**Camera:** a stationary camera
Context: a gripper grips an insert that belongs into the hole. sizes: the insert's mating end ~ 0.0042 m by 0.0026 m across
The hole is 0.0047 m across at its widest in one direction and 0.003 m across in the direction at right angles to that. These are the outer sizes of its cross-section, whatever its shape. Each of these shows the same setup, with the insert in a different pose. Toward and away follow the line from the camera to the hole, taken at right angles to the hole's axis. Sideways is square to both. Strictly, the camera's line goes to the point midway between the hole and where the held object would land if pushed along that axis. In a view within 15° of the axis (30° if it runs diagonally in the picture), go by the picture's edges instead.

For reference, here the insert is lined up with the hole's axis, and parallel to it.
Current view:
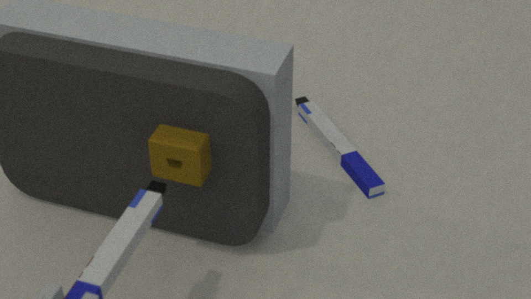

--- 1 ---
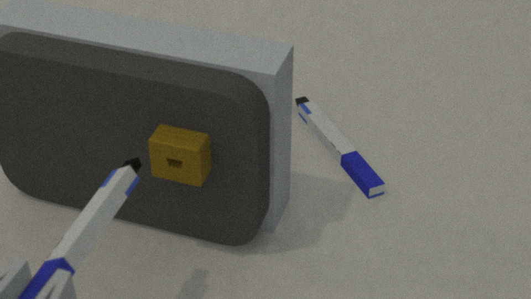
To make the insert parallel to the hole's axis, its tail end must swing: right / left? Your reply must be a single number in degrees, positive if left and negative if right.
0

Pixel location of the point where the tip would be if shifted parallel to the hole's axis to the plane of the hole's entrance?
(153, 136)

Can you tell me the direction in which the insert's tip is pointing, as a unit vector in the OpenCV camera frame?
[0.31, -0.59, 0.74]

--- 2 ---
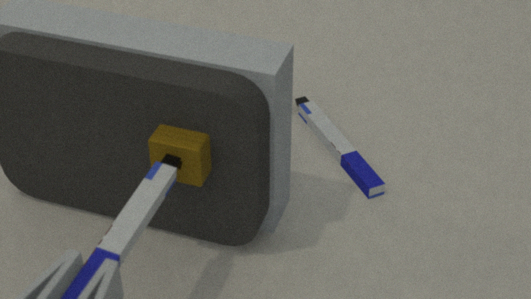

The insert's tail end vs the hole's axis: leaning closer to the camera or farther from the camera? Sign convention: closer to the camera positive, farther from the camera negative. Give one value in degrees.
-1

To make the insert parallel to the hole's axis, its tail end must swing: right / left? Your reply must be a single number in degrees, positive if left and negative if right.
0

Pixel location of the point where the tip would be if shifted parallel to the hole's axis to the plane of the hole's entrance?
(174, 158)

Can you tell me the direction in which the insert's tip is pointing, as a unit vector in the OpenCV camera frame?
[0.32, -0.60, 0.73]

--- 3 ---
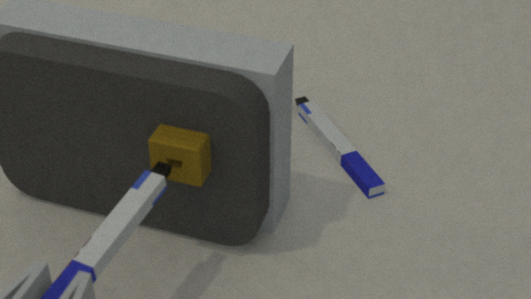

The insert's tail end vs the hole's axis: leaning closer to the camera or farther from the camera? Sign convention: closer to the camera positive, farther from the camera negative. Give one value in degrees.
-8

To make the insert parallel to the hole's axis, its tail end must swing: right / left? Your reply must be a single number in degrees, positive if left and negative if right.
-3

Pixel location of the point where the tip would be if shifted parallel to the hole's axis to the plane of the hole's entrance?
(169, 161)

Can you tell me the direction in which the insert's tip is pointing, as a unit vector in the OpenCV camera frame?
[0.43, -0.63, 0.64]

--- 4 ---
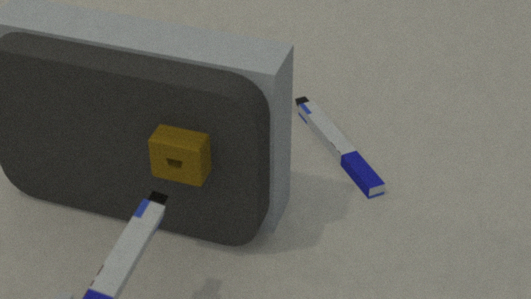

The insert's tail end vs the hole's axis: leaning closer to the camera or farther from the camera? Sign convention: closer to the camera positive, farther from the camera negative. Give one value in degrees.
5

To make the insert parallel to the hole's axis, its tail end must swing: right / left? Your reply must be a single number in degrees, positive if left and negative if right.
2

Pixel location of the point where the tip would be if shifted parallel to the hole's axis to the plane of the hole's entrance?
(178, 168)

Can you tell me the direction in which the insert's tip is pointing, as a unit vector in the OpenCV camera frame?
[0.25, -0.56, 0.79]

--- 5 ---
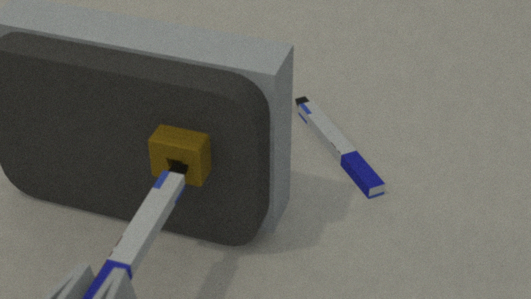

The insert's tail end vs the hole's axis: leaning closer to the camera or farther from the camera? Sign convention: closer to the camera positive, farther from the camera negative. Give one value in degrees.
-1

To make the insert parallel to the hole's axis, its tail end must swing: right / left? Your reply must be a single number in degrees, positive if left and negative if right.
2

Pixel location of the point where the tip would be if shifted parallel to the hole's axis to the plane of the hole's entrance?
(182, 166)

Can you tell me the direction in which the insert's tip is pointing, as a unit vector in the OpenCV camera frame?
[0.31, -0.62, 0.72]

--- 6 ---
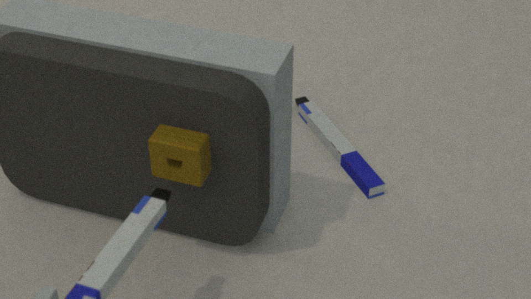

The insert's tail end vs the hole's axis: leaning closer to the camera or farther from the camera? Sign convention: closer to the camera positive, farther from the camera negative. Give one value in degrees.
1

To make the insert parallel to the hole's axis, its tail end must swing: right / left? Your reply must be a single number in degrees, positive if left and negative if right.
-3

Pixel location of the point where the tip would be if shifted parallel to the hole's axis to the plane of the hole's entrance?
(181, 168)

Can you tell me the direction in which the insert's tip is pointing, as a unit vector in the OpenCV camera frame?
[0.35, -0.56, 0.75]

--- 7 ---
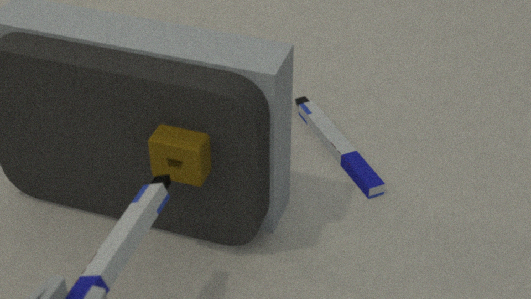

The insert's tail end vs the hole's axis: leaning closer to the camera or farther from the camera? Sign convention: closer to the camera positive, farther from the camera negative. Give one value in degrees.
0

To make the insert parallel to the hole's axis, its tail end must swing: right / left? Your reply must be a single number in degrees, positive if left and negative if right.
0

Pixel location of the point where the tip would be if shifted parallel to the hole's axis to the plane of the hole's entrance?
(179, 157)

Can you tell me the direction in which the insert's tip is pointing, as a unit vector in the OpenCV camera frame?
[0.32, -0.59, 0.74]
